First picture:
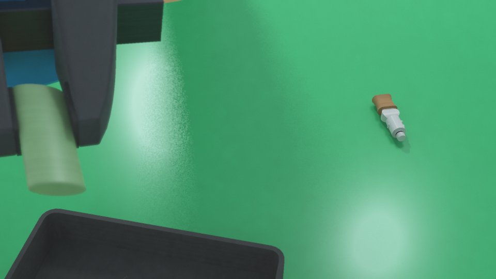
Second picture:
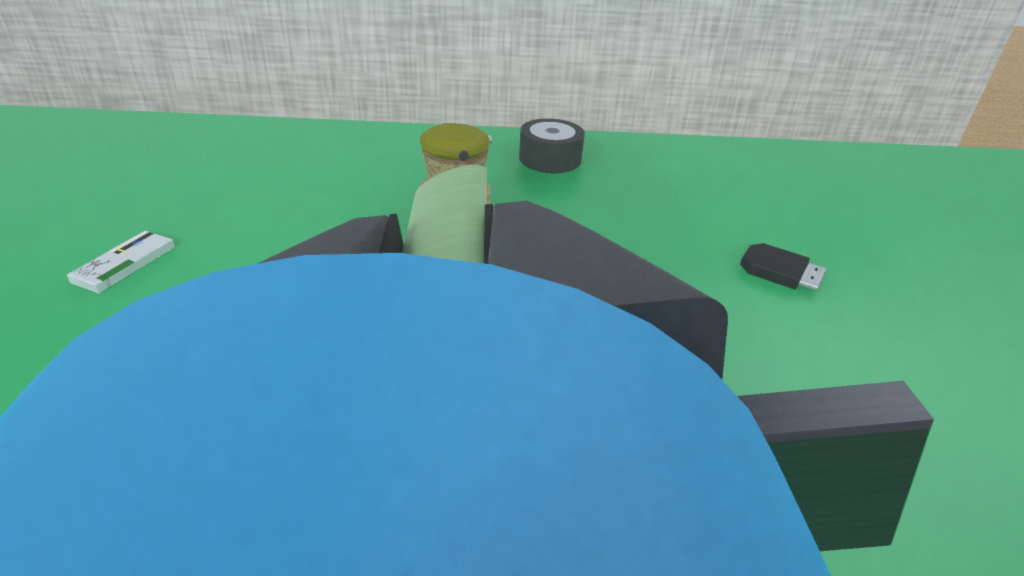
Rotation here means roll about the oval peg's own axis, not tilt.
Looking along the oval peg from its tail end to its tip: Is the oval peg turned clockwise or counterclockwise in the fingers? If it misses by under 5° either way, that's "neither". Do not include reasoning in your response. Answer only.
counterclockwise
